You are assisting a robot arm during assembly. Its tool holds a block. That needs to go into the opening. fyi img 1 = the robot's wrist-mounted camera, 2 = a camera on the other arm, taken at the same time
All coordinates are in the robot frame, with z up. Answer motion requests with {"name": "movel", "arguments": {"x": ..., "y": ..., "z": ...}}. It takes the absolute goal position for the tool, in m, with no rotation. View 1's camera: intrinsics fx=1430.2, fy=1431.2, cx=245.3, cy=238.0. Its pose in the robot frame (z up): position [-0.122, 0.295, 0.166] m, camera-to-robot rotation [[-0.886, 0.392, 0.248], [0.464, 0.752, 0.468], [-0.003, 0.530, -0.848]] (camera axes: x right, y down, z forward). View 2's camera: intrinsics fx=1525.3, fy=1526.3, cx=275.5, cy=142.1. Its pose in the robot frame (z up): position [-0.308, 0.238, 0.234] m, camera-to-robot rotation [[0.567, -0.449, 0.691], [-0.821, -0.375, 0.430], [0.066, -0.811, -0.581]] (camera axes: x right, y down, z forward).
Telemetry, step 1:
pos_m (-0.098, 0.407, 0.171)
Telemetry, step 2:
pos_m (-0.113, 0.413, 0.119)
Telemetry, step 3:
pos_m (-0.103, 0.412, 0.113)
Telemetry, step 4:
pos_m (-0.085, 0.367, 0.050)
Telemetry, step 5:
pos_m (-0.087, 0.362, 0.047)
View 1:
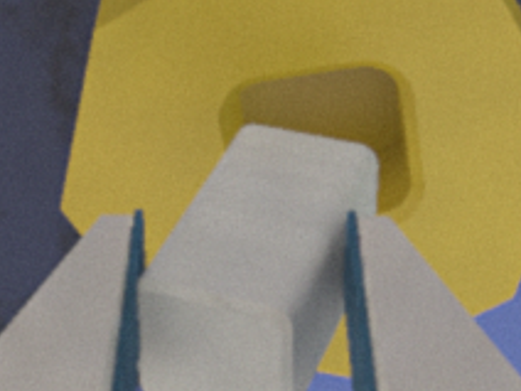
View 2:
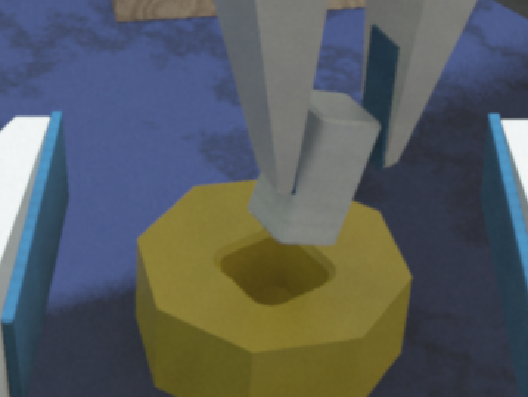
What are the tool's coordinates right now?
(-0.087, 0.362, 0.047)
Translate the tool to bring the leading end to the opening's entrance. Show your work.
Now at (-0.087, 0.362, 0.047)
Move by (-0.001, 0.002, -0.011)
x: -0.087 - 0.001 = -0.088
y: 0.362 + 0.002 = 0.364
z: 0.047 - 0.011 = 0.036
So: {"name": "movel", "arguments": {"x": -0.088, "y": 0.364, "z": 0.036}}
